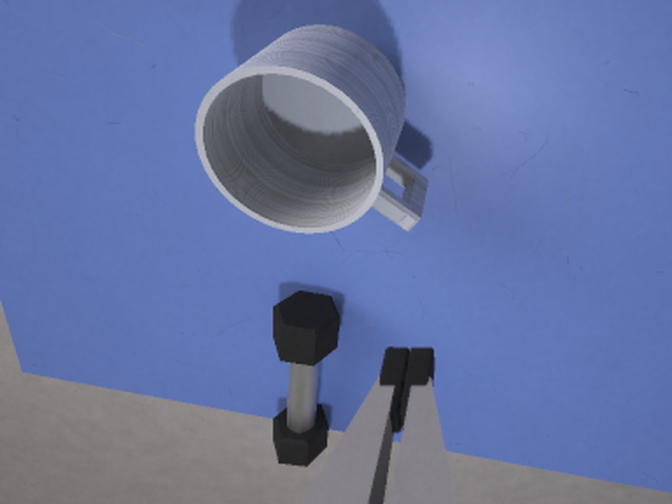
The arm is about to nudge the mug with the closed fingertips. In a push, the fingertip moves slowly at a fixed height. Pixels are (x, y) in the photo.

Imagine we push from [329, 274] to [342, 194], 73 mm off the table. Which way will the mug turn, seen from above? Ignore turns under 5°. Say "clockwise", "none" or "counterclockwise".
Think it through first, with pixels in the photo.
In the photo, it goes mostly up.
The center of mass is at [327, 127]. Projected to the push's height, it's at [304, 161].
The push's line passes right of the center of mass.
Pushing up, right of the center of mass, turns it counterclockwise.
Answer: counterclockwise
